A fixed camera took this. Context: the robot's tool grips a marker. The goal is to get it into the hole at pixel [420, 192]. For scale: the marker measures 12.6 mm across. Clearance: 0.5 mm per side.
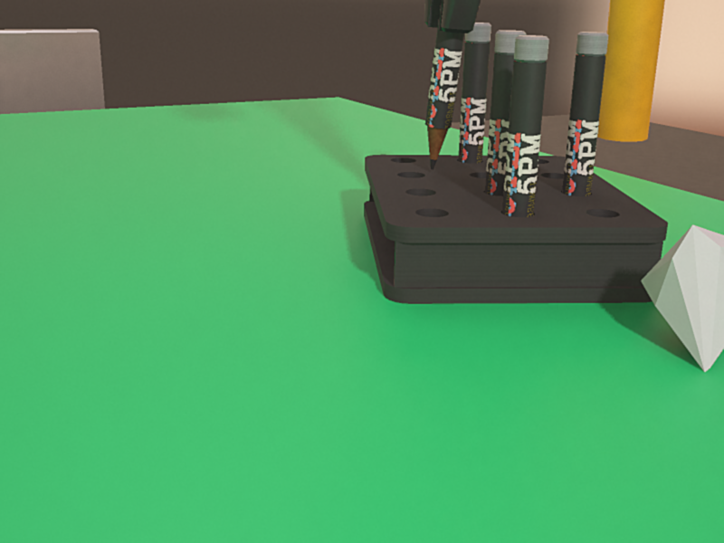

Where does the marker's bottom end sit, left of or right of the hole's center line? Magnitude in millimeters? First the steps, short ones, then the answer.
Bottom at (432, 169), hole at (420, 192)
Gap along the axis ≈ 1.7 mm
Pushed straight in, it lands at (431, 172)
Its miss has a component of 10.1 px right
Scale that way ≈ 2.14 px/mm
Offset = 10.1 / 2.14 = 4.7 mm
Answer: 4.7 mm right
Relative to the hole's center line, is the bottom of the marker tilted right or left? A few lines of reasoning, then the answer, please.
Bottom at (432, 169)
50 mm back along its center line: (446, 65)
If it were straight, that would be at (436, 64)
The difference has a component of 9.2 px right
At about 2.14 px/mm, that's 9.2 / 2.14 = 4.3 mm
Its upper end leans asin(4.3 / 50) = 5° that way, so its bottom points left
Answer: Left
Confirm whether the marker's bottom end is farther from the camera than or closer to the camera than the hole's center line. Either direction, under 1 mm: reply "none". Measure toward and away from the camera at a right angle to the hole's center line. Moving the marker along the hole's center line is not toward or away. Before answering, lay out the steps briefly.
Bottom at (432, 169), hole at (420, 192)
Gap along the axis ≈ 1.7 mm
Pushed straight in, it lands at (431, 172)
Its miss has a component of 19.8 px farther from the camera
Scale that way ≈ 0.48 px/mm
Offset = 19.8 / 0.48 = 41.2 mm
Answer: Farther
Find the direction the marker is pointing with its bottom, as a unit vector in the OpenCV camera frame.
[-0.10, 0.93, 0.36]
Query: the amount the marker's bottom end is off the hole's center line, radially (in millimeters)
41.8
